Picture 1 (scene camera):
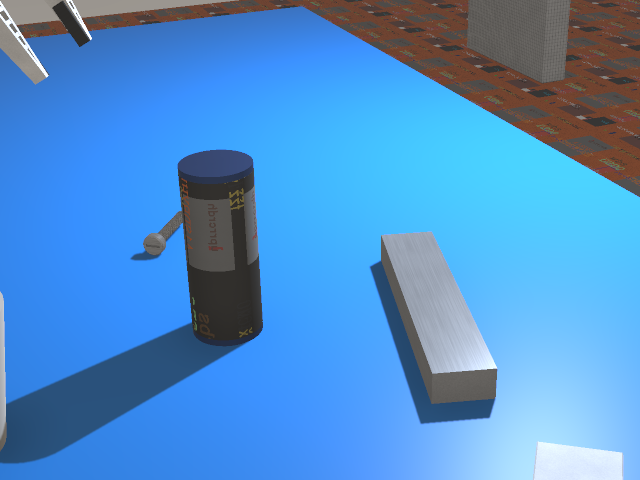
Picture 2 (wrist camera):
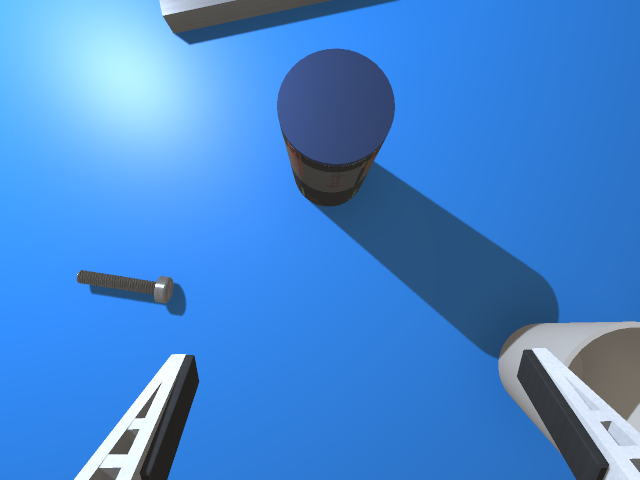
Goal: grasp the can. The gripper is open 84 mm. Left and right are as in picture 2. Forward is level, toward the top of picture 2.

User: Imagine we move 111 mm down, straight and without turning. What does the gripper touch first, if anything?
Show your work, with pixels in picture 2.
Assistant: Path of the gripper's tip: (358, 365) to (338, 316)
Height above the table: 208 mm to 97 mm
Nothing is in the way.
Answer: Nothing

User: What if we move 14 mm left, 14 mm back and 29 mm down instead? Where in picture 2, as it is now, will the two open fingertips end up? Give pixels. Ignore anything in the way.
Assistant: (178, 390) and (435, 385)

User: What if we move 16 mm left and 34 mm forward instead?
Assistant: (140, 237) and (456, 232)
